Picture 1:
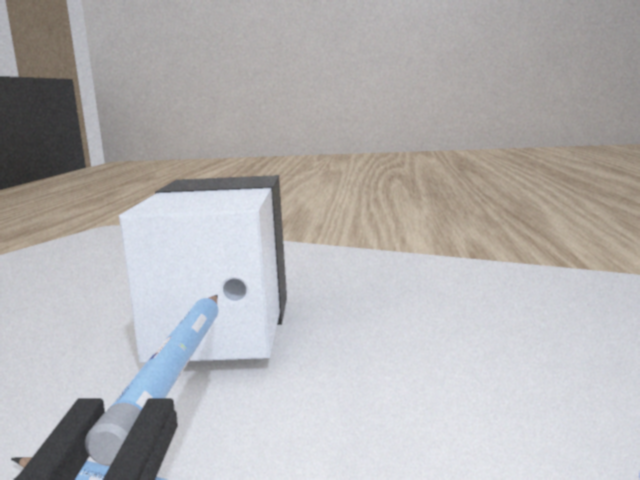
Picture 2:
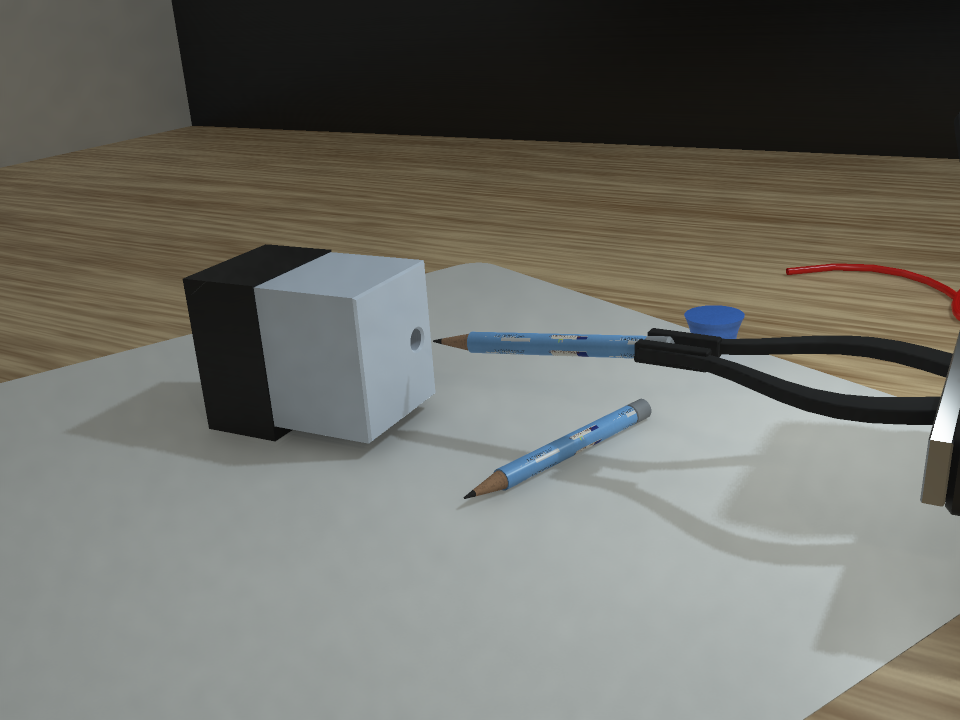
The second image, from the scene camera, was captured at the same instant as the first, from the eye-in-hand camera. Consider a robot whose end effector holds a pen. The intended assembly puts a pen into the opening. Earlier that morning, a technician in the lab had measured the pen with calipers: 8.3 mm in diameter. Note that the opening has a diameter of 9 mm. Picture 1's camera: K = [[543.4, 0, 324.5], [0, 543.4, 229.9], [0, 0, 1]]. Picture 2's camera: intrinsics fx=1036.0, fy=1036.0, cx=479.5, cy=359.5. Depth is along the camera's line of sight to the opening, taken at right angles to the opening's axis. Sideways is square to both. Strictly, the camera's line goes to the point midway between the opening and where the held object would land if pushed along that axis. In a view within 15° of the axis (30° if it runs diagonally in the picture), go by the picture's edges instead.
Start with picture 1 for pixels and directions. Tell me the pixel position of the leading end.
(216, 295)

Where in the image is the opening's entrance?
(234, 290)

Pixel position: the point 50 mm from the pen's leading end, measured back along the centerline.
(179, 347)

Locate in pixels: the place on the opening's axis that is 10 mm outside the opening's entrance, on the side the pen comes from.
(229, 300)

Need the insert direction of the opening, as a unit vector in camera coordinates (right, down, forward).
[0.00, -0.24, 0.97]

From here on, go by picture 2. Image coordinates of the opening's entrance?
(417, 339)

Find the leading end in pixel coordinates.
(433, 341)

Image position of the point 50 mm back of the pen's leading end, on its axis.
(547, 344)

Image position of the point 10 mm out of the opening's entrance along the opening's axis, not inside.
(438, 342)

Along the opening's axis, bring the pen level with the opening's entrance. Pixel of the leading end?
(411, 338)

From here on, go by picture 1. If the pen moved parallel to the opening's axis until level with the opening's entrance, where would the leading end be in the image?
(222, 285)

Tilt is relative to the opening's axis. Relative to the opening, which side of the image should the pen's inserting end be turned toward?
Left

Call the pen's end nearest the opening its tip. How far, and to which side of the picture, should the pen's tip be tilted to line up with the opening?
2° to the left

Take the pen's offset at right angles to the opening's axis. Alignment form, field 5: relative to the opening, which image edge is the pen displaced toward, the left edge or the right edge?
Left edge

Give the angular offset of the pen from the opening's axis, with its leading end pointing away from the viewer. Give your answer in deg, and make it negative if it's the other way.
4

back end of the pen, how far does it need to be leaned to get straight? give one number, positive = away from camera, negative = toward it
+4°

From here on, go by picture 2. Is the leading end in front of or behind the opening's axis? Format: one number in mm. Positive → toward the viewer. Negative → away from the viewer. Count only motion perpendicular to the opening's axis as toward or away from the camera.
5

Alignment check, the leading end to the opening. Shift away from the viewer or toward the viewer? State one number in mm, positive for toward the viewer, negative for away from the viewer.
-5
